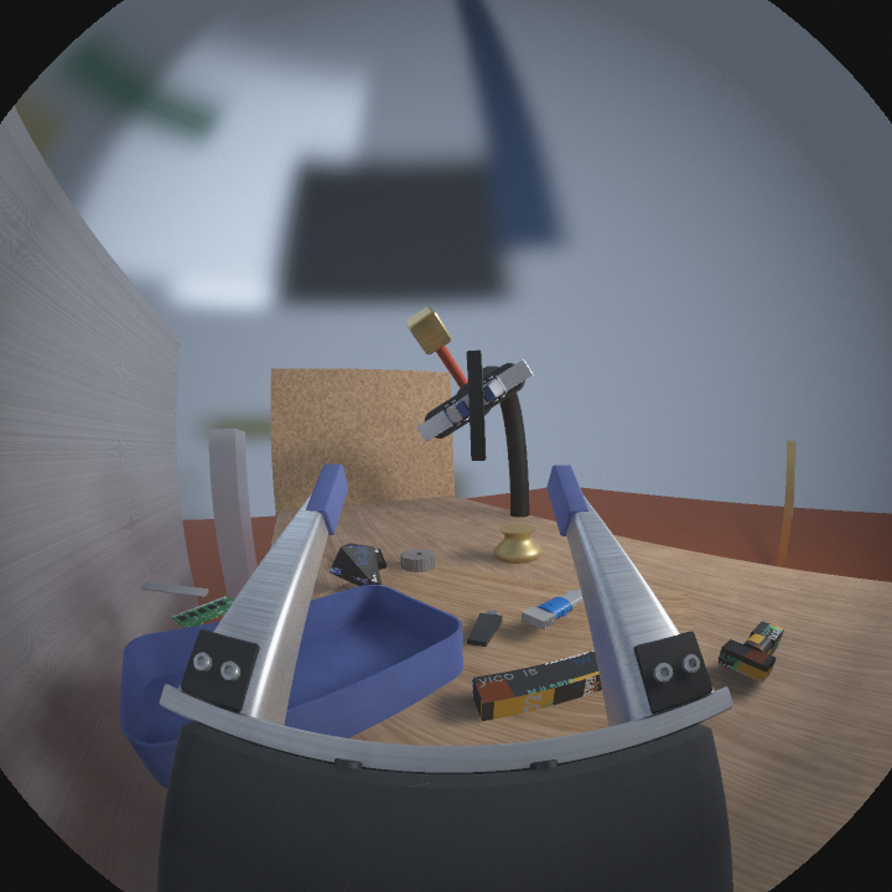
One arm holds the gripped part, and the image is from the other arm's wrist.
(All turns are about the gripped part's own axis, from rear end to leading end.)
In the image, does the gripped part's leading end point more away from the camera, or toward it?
toward

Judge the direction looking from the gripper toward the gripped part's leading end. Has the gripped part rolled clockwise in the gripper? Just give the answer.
no
